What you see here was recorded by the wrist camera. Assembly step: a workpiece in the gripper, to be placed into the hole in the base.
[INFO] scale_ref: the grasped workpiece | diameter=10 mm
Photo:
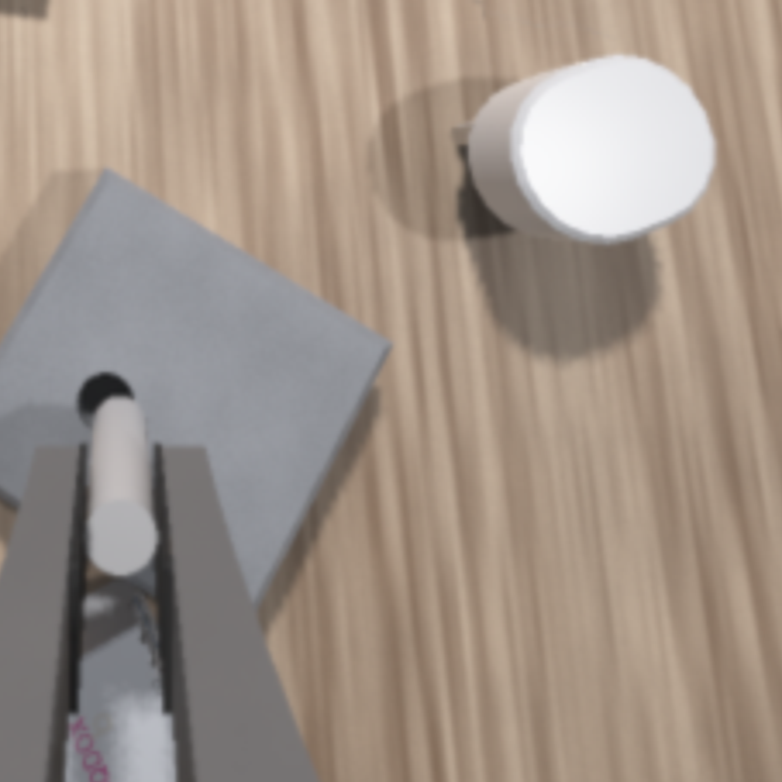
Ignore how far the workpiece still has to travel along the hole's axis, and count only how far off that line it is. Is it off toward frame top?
No
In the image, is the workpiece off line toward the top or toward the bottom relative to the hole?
Toward the bottom
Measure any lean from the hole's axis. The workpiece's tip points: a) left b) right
b
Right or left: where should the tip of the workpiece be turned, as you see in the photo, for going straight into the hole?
left
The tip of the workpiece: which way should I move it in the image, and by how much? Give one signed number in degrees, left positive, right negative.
2°
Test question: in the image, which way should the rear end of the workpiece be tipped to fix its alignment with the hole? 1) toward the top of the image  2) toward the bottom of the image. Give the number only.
1
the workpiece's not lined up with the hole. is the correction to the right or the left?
to the left
